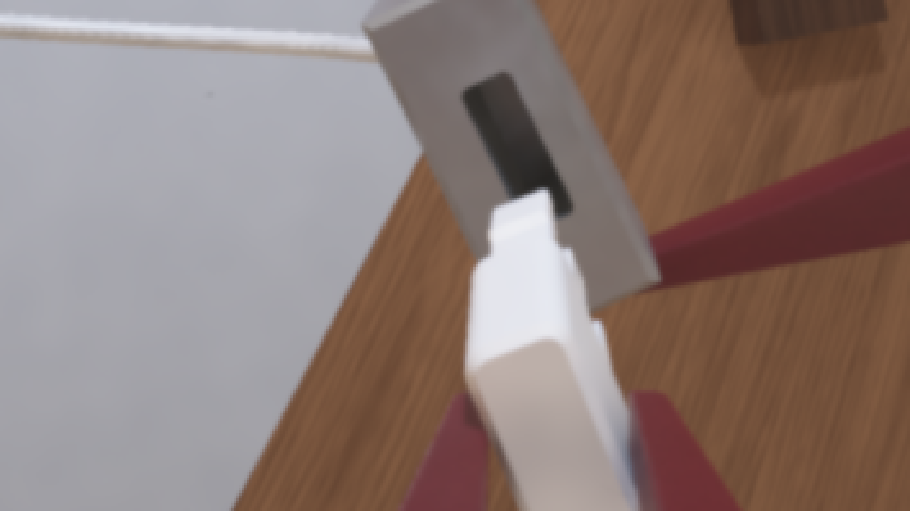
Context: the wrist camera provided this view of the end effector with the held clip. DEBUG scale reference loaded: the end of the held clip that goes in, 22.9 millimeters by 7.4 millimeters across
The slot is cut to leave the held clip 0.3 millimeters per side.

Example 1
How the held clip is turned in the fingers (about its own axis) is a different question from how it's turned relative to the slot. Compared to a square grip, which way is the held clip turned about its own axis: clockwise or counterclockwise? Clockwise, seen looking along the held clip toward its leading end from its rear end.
counterclockwise

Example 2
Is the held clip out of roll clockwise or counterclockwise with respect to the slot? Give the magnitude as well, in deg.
clockwise, 4°

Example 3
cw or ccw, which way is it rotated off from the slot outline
cw

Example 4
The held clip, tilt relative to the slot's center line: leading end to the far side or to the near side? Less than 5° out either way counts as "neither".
neither

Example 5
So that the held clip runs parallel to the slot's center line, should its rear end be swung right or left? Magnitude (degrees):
0°

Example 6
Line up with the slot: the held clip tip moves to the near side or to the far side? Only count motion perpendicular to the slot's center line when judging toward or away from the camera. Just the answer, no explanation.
near side

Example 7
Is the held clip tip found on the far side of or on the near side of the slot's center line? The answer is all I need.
far side

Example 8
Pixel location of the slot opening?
(517, 152)

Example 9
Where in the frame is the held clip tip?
(549, 273)

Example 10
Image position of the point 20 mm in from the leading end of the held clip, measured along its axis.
(554, 346)

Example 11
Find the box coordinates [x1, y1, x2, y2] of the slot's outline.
[458, 68, 576, 235]

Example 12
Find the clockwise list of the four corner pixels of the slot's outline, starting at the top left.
(458, 92), (508, 68), (576, 211), (527, 235)

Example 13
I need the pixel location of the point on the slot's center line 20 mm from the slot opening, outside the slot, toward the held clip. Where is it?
(518, 198)

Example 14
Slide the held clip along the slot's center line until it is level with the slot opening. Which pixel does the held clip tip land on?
(544, 208)

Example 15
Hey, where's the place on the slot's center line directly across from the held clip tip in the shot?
(518, 207)
